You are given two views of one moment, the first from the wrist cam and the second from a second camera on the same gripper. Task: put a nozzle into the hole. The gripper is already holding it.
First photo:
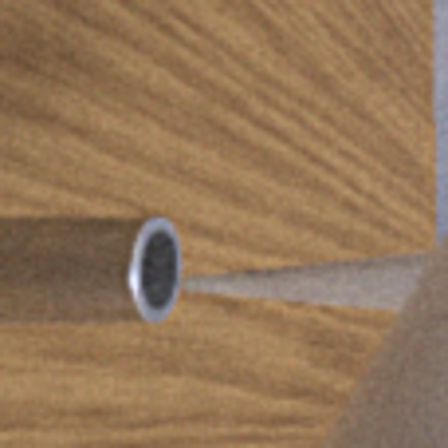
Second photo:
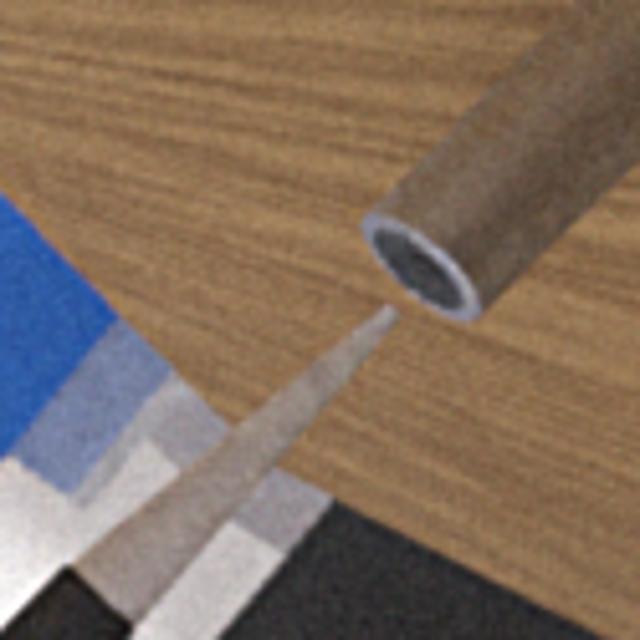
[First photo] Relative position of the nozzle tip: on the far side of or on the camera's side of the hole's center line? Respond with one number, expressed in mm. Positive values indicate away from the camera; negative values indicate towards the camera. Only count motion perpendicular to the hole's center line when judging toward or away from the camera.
-5.3
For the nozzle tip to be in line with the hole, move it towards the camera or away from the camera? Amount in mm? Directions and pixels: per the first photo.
5.3 mm away
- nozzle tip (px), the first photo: (185, 283)
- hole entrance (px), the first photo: (160, 269)
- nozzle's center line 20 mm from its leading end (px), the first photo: (317, 282)
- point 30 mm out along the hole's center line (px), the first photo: (351, 269)
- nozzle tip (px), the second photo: (393, 311)
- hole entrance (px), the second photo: (417, 270)
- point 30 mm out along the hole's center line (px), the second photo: (217, 469)
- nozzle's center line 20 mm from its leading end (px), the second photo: (254, 447)
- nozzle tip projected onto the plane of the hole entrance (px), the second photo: (438, 266)
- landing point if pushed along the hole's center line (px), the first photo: (143, 283)
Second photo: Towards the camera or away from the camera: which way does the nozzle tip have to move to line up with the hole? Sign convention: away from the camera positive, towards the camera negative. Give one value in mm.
5.6
